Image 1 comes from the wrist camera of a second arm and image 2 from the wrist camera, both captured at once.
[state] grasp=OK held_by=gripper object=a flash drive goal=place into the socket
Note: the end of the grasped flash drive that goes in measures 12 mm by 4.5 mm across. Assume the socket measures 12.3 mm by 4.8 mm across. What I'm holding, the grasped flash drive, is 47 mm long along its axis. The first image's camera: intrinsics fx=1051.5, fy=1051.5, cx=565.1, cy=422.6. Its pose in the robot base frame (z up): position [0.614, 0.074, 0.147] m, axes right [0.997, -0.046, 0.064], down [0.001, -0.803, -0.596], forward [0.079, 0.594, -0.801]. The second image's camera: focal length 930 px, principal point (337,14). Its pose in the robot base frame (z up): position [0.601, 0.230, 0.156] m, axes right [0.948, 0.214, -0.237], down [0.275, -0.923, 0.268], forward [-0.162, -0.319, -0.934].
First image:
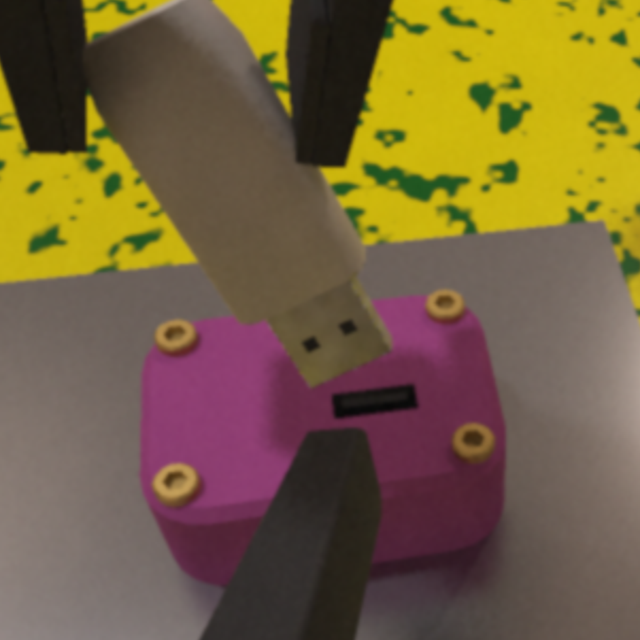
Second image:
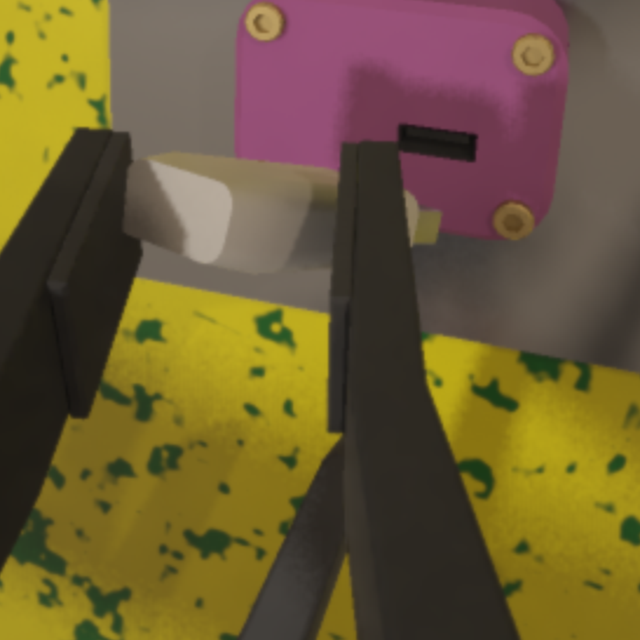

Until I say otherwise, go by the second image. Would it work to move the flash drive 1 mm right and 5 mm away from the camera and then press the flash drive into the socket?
Not yet. That move goes the wrong way. Swing the flash drive's tail end 27 degrees right and 19 degrees away from the camera, pivoting on its tip. Shift the flash drive 1 mm right and 5 mm towards the camera. Then push it straight in.
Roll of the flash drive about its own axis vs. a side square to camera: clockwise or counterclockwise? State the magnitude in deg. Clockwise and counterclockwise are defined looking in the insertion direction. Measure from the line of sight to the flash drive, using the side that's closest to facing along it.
13 degrees clockwise
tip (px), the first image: (352,363)
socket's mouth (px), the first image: (374,401)
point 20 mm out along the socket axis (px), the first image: (362,308)
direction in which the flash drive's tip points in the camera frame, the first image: [0.39, 0.76, 0.52]
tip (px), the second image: (402,216)
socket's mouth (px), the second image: (436,142)
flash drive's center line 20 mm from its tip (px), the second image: (324,213)
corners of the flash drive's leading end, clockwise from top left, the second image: (370,190), (443,210), (436,243), (363,221)
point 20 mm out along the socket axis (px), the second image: (415,202)
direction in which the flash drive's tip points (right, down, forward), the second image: [0.54, 0.19, 0.82]
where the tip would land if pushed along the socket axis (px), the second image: (418,170)
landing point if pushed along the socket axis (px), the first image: (362,430)
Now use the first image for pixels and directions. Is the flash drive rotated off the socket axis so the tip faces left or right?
right
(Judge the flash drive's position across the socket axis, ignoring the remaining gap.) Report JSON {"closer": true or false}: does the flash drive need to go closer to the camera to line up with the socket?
{"closer": false}
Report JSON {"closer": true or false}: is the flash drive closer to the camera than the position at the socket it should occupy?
{"closer": true}
